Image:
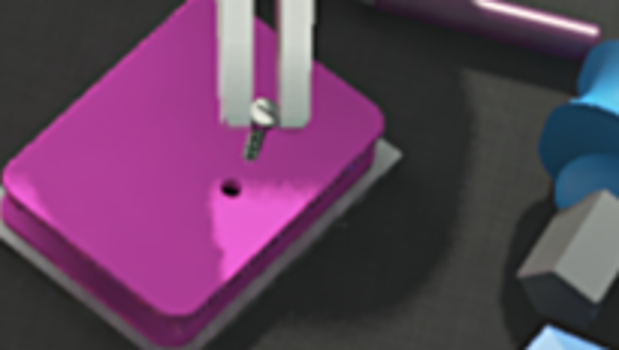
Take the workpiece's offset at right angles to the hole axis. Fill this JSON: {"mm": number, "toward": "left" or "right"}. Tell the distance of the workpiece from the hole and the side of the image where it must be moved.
{"mm": 2, "toward": "left"}
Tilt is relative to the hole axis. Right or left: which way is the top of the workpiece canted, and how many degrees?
Right, 3 degrees
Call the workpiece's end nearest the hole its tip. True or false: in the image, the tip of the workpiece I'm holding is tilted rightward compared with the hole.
False
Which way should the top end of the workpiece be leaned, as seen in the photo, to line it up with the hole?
Left
